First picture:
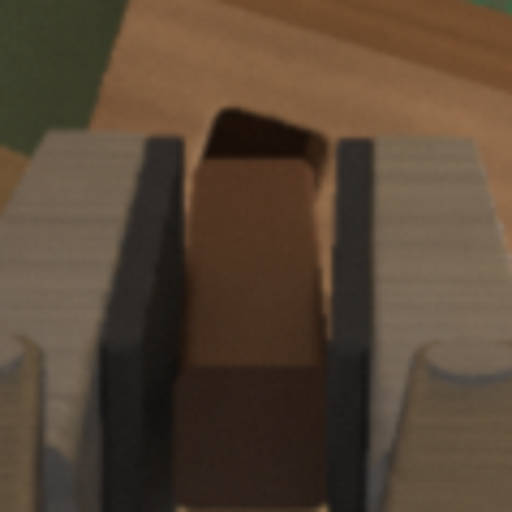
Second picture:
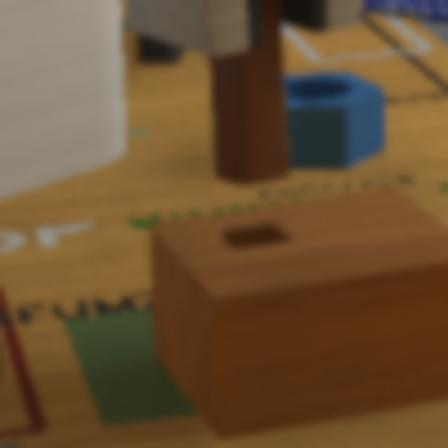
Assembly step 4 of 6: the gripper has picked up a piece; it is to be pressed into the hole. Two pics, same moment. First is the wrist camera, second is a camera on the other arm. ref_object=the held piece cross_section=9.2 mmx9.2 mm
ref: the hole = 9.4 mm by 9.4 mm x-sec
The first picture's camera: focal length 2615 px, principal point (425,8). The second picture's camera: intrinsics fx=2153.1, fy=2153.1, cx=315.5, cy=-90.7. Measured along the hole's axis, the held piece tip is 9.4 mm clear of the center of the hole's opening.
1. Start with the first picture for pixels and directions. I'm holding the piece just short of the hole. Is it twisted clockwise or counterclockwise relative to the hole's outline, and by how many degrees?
Counterclockwise, 17 degrees.
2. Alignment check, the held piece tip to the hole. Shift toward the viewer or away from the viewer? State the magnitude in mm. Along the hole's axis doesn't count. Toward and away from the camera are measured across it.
0 mm
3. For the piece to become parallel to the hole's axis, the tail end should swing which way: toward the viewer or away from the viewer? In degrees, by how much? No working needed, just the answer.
5° away
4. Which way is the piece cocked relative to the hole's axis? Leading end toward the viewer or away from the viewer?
Away
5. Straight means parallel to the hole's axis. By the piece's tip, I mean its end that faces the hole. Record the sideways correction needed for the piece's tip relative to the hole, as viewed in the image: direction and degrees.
Right, 2°
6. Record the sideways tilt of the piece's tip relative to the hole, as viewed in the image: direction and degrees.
Left, 2°
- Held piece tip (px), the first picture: (252,217)
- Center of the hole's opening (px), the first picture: (257,174)
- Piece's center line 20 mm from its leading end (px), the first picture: (252,300)
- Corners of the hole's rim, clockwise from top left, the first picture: (218,103), (332,138), (296,244), (182,210)
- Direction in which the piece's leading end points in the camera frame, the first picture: [-0.07, -0.20, 0.98]
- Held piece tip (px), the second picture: (252,177)
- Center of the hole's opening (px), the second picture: (254,235)
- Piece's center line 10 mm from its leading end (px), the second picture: (249,114)
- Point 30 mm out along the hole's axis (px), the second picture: (247,49)
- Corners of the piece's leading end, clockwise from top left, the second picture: (211,178), (259,168), (293,177), (244,187)
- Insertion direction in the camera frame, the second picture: [0.03, 0.98, 0.19]
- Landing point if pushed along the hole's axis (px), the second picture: (254,234)
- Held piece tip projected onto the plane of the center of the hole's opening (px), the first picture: (258,173)
